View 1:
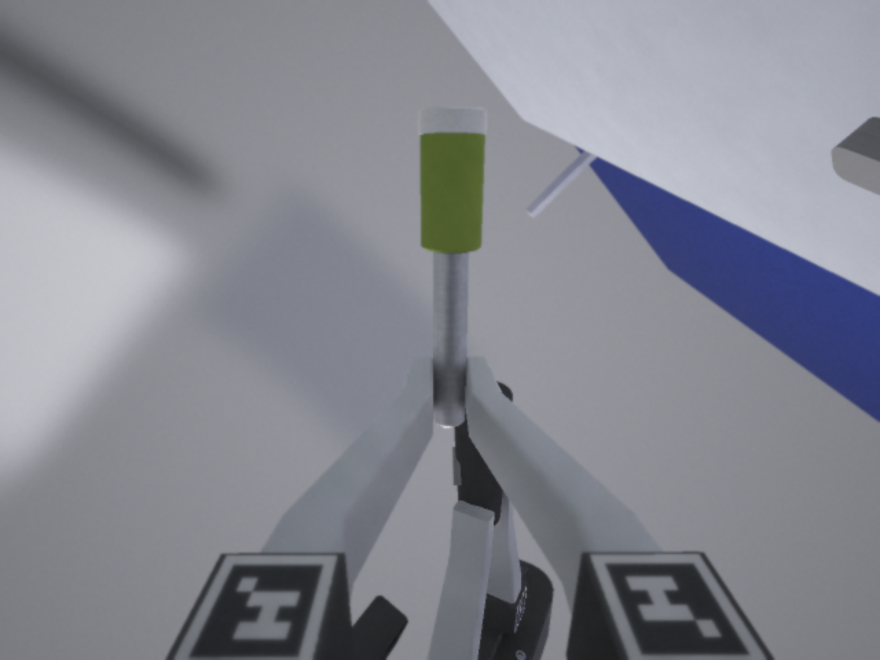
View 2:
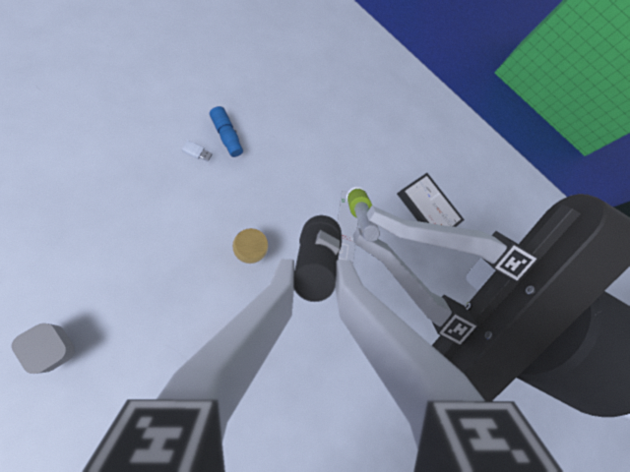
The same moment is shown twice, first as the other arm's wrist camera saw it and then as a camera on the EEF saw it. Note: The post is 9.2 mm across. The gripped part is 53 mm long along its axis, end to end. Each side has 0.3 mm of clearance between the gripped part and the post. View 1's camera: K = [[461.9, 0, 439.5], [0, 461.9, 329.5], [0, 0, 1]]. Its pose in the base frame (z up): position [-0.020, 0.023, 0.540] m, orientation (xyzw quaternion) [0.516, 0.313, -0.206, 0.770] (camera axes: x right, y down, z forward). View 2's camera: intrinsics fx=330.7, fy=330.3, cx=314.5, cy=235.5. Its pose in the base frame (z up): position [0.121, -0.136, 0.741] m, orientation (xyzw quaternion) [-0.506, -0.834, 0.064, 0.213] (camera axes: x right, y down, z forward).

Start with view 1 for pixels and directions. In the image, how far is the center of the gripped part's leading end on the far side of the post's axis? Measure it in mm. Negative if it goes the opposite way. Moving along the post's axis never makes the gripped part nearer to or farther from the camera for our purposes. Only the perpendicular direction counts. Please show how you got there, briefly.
View 1: leading end at x=481, y=392, post at x=449, y=420
View 2: leading end at x=321, y=233, post at x=371, y=234
Let g be the gap along the axis, d the offset away from view 1's camera, and s the offset to the right in view 1
s ≈ 10.1 mm
In view 1 it looks -9.3 mm out along the axis: 0.86 g - 0.51 d + 0.02 s = -9.3
In view 2 it looks -23.8 mm across the axis (right is positive): -0.67 d - 0.74 s = -23.8
Solving: g = 3.4 mm, d = 24.4 mm
Final answer: 24.4

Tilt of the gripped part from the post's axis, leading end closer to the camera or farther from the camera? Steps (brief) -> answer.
Leading end at x=481, y=392
30 mm back along its center line: x=480, y=464
If it were straight, that would be at x=479, y=466
The difference has a component of 2.4 px farther from the camera
At about 1.68 px/mm, that's 2.4 / 1.68 = 1.4 mm
Its back end leans asin(1.4 / 30) = 3° that way, so its leading end points closer to the camera
Final answer: Closer

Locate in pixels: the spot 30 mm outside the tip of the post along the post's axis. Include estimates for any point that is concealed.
x=448, y=504

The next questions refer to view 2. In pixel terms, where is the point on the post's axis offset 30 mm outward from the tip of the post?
x=380, y=257

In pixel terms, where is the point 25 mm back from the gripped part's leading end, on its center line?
x=318, y=253

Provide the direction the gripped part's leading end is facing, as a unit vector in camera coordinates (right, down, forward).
[0.07, -0.35, 0.93]

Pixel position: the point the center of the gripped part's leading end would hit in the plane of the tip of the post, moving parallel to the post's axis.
x=321, y=231

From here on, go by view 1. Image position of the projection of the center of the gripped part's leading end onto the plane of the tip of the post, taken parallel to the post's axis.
x=482, y=383
